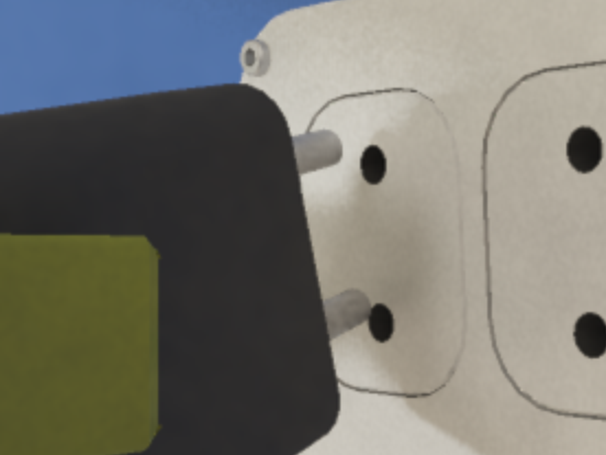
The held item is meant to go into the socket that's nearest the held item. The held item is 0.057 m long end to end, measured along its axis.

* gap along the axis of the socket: 4.0 mm
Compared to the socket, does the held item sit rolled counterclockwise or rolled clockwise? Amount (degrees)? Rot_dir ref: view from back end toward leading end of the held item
0 degrees
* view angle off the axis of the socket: 50 degrees
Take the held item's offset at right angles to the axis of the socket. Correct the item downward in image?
Yes
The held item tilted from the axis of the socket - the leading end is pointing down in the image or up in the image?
up
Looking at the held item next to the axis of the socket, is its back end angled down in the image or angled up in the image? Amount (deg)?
down, 11 degrees
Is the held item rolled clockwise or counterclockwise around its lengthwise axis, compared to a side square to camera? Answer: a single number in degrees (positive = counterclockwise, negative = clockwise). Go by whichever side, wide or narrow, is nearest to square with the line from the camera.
-15
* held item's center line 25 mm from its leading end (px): (198, 283)
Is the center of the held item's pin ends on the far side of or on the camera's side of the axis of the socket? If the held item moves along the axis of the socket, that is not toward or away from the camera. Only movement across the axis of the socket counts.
far side
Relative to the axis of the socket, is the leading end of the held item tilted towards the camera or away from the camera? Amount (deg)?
away, 17 degrees
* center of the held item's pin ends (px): (343, 227)
